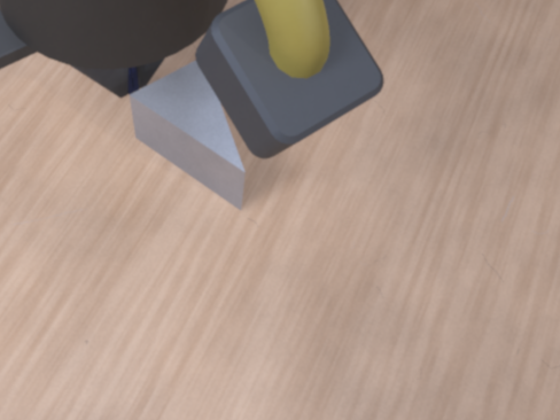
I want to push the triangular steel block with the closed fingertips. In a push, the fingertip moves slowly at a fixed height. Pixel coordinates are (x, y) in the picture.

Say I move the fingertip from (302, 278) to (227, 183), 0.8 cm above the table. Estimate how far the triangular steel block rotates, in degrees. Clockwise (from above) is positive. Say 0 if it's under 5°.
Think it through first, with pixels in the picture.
In the picture, it goes mostly up.
The center of mass is at (192, 127). Projected to the push's height, it's at (192, 137).
The push's line passes through the center of mass.
Pushing up, through the center of mass, slides it with almost no turn.
Answer: 0
